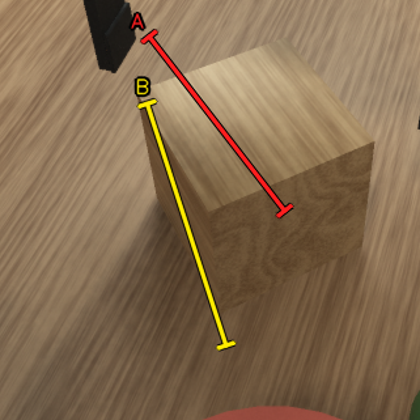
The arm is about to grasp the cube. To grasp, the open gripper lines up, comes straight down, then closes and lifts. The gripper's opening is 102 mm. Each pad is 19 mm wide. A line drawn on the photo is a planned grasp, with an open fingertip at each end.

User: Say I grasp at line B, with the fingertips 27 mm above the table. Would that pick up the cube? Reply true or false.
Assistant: true
